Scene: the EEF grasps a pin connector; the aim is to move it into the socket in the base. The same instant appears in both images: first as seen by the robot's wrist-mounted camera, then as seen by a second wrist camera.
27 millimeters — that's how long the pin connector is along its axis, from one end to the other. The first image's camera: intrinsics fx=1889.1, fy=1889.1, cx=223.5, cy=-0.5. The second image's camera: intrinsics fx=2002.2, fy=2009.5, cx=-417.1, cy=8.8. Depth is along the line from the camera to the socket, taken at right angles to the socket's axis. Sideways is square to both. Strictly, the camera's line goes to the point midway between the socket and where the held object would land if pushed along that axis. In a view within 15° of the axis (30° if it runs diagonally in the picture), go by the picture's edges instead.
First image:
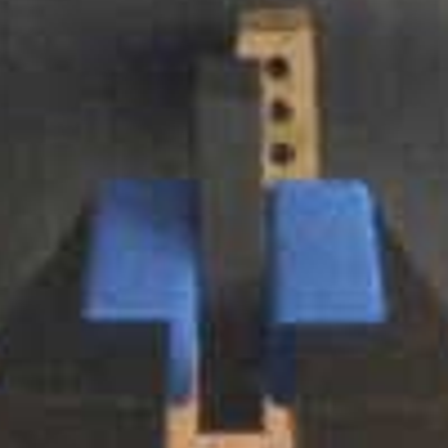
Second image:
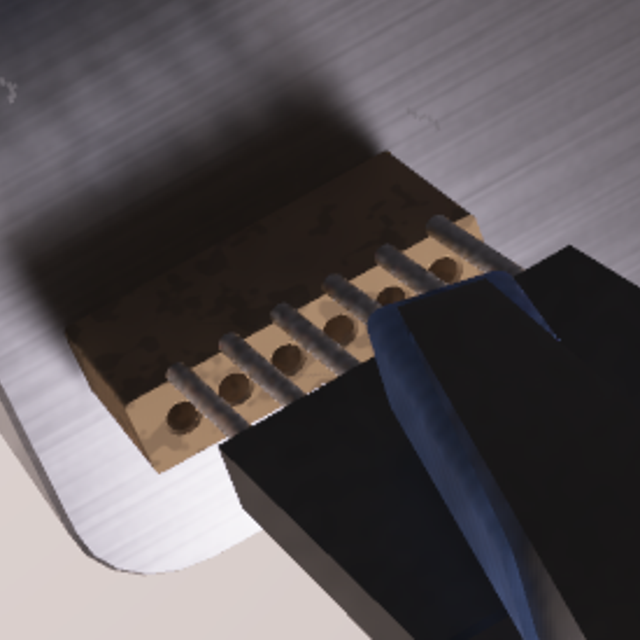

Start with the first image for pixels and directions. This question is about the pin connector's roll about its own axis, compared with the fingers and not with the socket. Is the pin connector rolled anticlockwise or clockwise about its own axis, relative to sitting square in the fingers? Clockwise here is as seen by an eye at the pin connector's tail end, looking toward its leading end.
anticlockwise
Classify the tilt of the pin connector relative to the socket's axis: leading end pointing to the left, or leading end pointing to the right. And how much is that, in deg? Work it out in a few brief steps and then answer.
Leading end at (232, 175)
20 mm back along its center line: (231, 240)
If it were straight, that would be at (233, 258)
The difference has a component of 1.0 px to the left
At about 14.76 px/mm, that's 1.0 / 14.76 = 0.1 mm
Its tail end leans asin(0.1 / 20) = 0° that way
So: 0 deg
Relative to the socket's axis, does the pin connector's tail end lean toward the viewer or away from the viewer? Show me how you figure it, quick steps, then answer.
Leading end at (232, 175)
20 mm back along its center line: (231, 240)
If it were straight, that would be at (233, 258)
The difference has a component of 18.2 px toward the viewer
At about 14.12 px/mm, that's 18.2 / 14.12 = 1.3 mm
Its tail end leans asin(1.3 / 20) = 4° that way, so its leading end points away from the viewer
So: toward
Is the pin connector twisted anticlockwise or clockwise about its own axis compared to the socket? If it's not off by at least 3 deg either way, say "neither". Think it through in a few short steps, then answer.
Across its leading end, its midline runs from (225, 175) to (238, 175)
Matched to the socket, that would run from (225, 176) to (238, 175)
So it's rolled about 2° clockwise
So: neither
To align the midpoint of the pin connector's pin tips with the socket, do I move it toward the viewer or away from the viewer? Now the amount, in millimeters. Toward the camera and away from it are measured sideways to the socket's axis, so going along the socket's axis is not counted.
away, 0.5 mm
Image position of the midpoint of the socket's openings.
(281, 176)
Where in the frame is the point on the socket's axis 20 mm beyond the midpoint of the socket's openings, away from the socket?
(289, 259)
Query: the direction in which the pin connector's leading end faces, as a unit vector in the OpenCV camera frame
[0.01, -0.13, 0.99]
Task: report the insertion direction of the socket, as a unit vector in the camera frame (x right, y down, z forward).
[0.00, -0.19, 0.98]
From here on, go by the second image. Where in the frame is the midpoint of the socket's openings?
(313, 345)
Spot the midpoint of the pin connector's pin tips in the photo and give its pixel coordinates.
(307, 299)
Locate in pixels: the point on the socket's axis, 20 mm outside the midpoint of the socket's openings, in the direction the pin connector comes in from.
(520, 547)
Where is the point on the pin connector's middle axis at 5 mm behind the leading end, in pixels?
(358, 339)
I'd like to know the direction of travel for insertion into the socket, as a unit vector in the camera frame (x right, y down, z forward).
[-0.18, -0.35, 0.92]
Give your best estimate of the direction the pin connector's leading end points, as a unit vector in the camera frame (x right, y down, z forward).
[-0.23, -0.31, 0.92]
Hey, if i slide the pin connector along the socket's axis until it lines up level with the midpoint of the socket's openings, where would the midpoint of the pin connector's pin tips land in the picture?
(300, 292)
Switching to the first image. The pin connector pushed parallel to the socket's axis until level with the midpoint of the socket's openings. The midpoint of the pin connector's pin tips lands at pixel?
(232, 173)
